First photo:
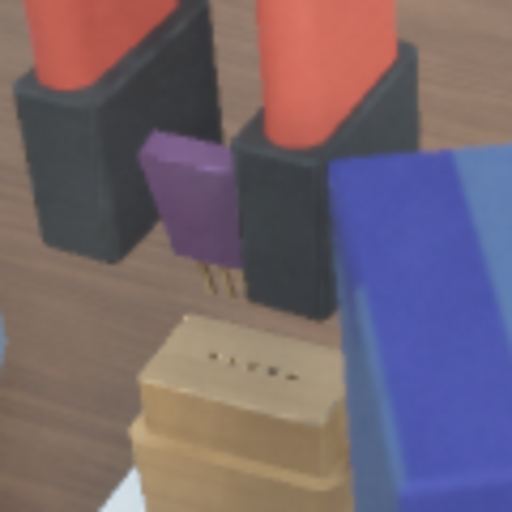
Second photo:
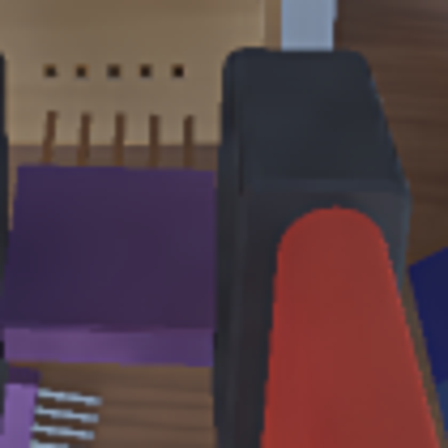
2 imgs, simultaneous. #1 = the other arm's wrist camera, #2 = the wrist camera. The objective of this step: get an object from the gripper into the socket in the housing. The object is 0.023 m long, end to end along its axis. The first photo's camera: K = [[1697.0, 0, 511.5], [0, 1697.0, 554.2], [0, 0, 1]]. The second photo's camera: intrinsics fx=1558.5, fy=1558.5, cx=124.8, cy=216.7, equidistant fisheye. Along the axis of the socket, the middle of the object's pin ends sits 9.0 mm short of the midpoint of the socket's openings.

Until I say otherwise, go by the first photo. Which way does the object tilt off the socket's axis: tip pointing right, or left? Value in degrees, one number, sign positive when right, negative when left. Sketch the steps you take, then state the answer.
Tip at (252, 302)
20 mm back along its center line: (211, 173)
If it were straight, that would be at (233, 145)
The difference has a component of 25.7 px left
At about 9.88 px/mm, that's 25.7 / 9.88 = 2.6 mm
Its back end leans asin(2.6 / 20) = 7° that way, so its tip points right
Answer: 7
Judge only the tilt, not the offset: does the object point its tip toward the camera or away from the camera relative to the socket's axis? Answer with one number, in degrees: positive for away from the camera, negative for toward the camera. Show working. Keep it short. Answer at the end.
Tip at (252, 302)
20 mm back along its center line: (211, 173)
If it were straight, that would be at (233, 145)
The difference has a component of 21.4 px toward the camera
At about 5.3 px/mm, that's 21.4 / 5.3 = 4.0 mm
Its back end leans asin(4.0 / 20) = 12° that way, so its tip points away from the camera
Answer: 12
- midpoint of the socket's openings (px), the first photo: (252, 365)
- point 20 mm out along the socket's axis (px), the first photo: (234, 219)
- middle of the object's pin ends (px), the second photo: (120, 117)
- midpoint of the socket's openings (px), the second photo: (114, 71)
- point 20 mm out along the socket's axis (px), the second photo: (103, 192)
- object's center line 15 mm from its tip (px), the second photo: (111, 260)
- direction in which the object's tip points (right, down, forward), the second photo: [0.04, -0.69, 0.73]
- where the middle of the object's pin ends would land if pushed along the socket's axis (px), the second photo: (124, 67)
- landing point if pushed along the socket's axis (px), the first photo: (260, 365)
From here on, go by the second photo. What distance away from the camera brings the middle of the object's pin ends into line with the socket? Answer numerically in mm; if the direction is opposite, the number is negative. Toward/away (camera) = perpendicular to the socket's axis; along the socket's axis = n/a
0.4
